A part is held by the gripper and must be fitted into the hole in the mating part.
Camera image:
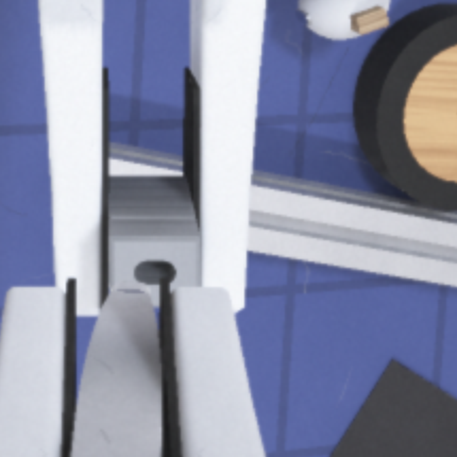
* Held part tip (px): (130, 289)
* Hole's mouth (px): (154, 272)
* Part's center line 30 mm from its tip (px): (120, 424)
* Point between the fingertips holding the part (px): (116, 350)
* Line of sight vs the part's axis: 19.7°
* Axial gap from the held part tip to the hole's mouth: 5.4 mm
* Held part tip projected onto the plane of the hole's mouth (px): (129, 270)
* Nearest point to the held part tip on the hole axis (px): (157, 292)
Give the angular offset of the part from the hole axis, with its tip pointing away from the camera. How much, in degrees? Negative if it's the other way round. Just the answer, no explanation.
1.5
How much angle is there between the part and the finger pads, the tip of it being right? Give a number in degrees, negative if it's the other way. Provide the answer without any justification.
3.1
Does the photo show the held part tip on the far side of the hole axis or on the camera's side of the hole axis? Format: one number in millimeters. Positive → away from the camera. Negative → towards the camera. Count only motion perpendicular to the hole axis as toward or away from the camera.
-0.5
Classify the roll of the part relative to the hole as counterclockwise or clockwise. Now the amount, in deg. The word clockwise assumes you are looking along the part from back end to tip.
0.0°
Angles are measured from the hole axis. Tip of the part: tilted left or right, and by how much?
Right by 3.0°
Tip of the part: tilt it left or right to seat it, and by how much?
Left by 3.0°
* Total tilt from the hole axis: 3.3°
